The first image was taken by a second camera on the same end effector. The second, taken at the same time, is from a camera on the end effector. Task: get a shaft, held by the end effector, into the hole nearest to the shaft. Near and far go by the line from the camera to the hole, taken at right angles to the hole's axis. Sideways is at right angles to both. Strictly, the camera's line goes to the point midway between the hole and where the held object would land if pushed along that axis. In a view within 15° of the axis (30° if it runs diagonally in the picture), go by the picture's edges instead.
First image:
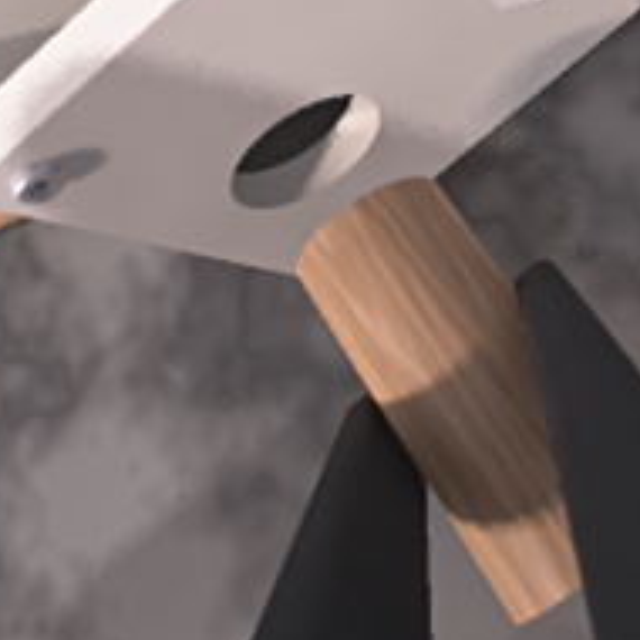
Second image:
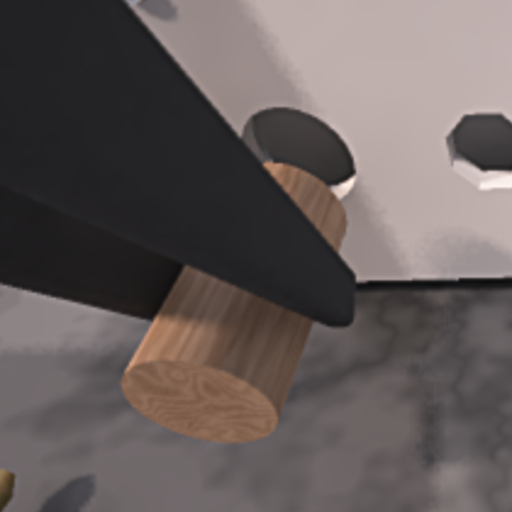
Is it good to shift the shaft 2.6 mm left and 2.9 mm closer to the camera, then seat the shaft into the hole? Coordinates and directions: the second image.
Yes. It's already straight, so go ahead.
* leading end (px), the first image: (369, 230)
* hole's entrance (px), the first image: (307, 154)
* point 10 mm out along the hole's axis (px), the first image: (344, 209)
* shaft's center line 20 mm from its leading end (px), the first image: (449, 349)
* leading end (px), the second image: (291, 210)
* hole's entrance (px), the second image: (299, 158)
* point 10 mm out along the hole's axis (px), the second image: (286, 185)
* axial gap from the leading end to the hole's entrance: 13.2 mm
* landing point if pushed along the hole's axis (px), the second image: (307, 174)
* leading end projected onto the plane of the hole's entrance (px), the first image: (321, 160)

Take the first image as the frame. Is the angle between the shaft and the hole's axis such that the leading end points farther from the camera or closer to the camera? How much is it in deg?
0 deg
